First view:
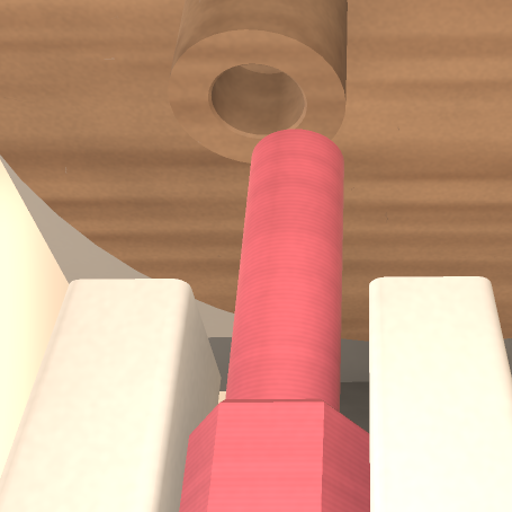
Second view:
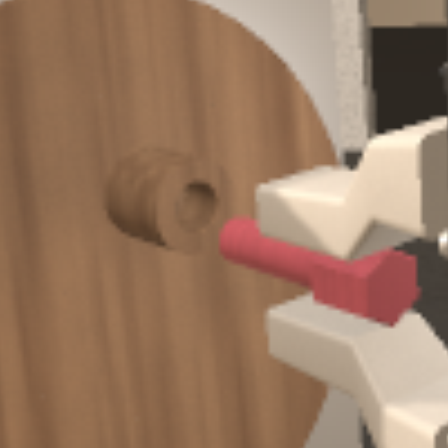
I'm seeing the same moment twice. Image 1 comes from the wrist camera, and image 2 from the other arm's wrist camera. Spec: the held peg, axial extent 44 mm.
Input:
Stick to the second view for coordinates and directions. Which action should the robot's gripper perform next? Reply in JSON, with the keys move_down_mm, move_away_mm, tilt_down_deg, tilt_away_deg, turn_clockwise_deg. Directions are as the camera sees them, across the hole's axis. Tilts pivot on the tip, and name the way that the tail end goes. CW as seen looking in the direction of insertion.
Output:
{"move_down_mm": -3.6, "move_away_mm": -3.6, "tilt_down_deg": 0, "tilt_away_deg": 0, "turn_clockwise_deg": 0}

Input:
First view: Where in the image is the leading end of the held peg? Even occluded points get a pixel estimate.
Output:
(298,154)

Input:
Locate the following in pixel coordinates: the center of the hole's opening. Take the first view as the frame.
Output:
(257,103)

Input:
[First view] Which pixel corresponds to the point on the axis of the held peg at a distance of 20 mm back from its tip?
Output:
(287,328)

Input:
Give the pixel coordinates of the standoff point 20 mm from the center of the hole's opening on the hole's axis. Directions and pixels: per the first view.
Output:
(241,253)

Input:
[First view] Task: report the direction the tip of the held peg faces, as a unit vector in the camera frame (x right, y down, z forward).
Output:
[0.00, -0.82, 0.57]

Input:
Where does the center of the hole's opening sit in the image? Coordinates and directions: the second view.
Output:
(196,207)

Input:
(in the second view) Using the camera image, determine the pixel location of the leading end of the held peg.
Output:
(234,238)

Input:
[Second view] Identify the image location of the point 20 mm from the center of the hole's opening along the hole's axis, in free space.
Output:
(262,227)

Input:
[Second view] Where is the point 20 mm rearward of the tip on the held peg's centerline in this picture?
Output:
(302,259)

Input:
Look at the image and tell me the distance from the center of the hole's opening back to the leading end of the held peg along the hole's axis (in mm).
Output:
9

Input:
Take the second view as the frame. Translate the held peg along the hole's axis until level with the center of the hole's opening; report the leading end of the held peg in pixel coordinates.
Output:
(205,229)

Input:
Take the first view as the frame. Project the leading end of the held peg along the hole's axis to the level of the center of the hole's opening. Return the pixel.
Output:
(302,91)

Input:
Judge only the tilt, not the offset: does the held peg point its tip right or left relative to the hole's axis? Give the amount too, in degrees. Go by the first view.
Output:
0°

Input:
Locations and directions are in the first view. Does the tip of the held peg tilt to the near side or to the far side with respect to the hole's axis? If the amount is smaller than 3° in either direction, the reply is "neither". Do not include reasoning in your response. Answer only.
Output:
neither
